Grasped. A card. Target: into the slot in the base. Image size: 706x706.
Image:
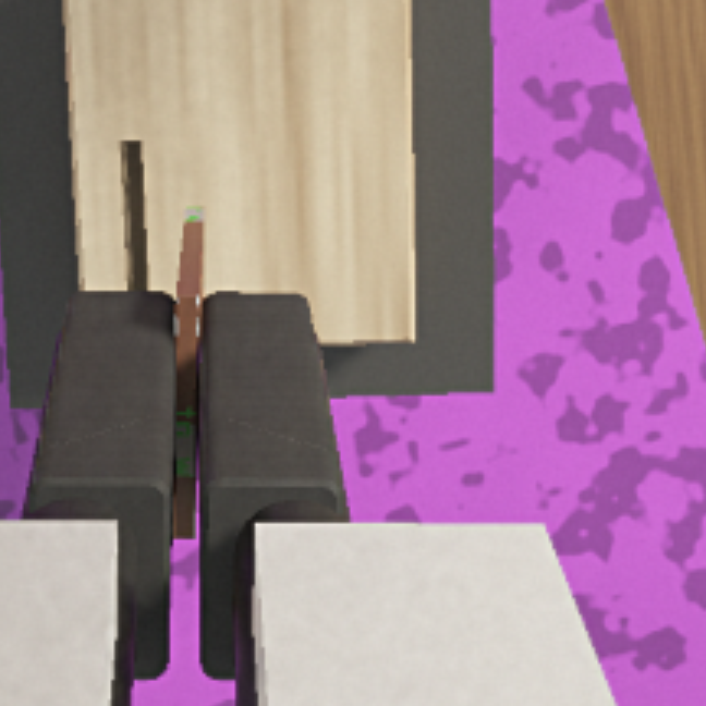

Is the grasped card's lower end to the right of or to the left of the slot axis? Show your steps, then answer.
Leading end at (194, 313), slot at (135, 227)
Gap along the axis ≈ 54.8 mm
Pushed straight in, it lands at (205, 192)
Its miss has a component of 70.2 px to the right
Scale that way ≈ 7.21 px/mm
Offset = 70.2 / 7.21 = 9.7 mm
Answer: Right

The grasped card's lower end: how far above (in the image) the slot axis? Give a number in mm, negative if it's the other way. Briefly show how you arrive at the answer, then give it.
Leading end at (194, 313), slot at (135, 227)
Gap along the axis ≈ 54.8 mm
Pushed straight in, it lands at (205, 192)
Its miss has a component of 36.0 px toward the top of the picture
Scale that way ≈ 6.99 px/mm
Offset = 36.0 / 6.99 = 5.2 mm
Answer: 5.2

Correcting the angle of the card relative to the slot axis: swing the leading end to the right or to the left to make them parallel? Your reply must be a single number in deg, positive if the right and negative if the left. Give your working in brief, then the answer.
Leading end at (194, 313)
30 mm back along its center line: (186, 412)
If it were straight, that would be at (185, 411)
The difference has a component of 1.2 px to the right
At about 10.67 px/mm, that's 1.2 / 10.67 = 0.1 mm
Its back end leans asin(0.1 / 30) = 0° that way
Answer: 0
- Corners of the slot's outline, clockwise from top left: (119, 140), (141, 139), (150, 313), (128, 314)
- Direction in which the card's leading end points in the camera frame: [0.00, -0.21, 0.98]
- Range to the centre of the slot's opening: 25.9 cm
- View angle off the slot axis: 16 degrees
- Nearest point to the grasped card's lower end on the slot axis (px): (105, 358)
